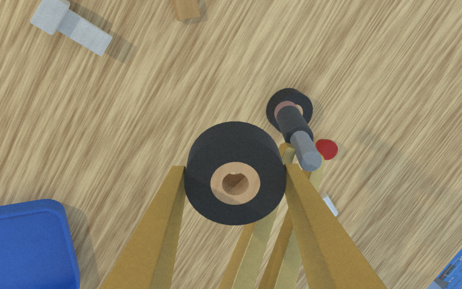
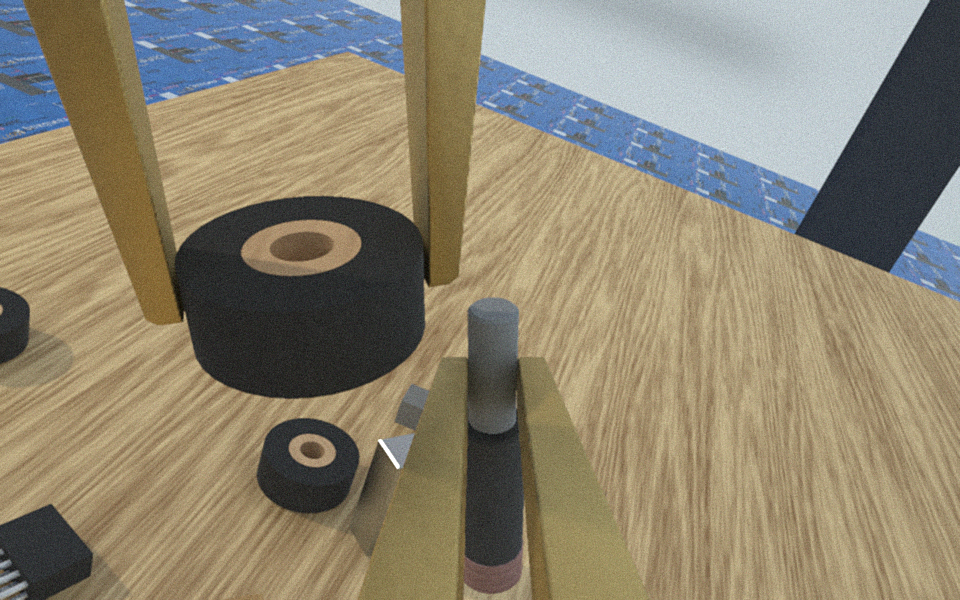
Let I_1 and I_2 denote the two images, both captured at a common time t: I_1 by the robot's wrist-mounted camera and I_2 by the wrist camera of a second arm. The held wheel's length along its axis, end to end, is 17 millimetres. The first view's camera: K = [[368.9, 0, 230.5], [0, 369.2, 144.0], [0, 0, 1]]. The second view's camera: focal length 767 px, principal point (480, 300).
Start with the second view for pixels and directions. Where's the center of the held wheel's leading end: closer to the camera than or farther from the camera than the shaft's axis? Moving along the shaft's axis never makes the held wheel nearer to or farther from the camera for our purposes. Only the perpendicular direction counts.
Closer
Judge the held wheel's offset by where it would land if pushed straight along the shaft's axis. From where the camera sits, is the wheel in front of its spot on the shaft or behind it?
in front
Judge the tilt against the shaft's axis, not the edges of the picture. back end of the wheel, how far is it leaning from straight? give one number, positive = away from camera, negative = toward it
-2.4°
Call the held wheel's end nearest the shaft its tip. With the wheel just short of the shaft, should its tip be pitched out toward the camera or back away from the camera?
Out toward the camera
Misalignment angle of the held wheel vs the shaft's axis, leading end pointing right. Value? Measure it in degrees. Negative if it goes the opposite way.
-0.5
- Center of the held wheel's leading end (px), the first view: (234, 163)
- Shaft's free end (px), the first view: (311, 162)
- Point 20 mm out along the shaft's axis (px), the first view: (322, 185)
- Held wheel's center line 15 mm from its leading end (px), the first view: (235, 181)
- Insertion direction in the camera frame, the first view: [-0.01, -0.39, 0.92]
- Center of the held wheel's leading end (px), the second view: (312, 329)
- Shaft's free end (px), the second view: (493, 308)
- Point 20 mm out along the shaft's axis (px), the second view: (494, 208)
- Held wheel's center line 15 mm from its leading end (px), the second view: (303, 254)
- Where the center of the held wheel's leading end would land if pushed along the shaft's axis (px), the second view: (313, 334)
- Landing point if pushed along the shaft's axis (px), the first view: (234, 162)
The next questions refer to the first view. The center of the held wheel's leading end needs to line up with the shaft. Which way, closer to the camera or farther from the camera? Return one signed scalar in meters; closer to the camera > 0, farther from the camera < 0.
-0.0093
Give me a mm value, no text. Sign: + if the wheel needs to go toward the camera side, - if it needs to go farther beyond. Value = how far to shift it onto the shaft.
-9.3
